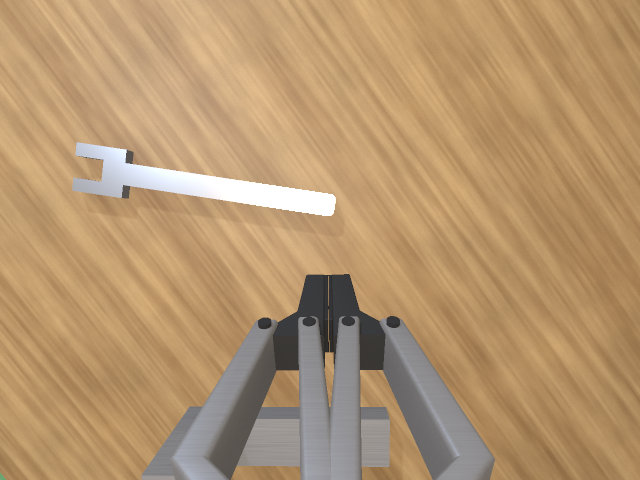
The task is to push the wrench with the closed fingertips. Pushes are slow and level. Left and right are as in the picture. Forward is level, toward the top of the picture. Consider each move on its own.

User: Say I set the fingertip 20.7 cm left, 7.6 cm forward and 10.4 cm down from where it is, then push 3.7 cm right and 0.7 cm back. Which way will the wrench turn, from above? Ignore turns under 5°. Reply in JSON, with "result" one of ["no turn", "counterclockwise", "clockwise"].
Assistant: {"result": "no turn"}

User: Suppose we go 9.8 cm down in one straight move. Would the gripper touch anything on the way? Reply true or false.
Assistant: false

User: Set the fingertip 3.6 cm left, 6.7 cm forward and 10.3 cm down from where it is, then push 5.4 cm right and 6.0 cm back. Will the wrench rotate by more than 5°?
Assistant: Yes

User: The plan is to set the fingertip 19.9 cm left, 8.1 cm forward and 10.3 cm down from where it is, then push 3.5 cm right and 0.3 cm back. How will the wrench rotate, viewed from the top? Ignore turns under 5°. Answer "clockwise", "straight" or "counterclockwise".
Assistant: straight

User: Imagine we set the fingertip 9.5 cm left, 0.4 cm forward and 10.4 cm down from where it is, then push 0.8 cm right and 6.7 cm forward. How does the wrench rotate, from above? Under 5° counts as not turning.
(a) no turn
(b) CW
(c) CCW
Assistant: c

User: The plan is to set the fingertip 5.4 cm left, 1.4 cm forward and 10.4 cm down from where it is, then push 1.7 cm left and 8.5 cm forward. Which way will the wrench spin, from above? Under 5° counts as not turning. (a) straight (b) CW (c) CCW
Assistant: c

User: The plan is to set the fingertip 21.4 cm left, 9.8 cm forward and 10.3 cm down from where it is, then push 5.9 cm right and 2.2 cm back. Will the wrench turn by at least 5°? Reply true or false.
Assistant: false

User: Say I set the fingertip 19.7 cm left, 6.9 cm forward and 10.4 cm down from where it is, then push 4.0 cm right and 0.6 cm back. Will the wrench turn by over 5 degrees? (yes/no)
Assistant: no
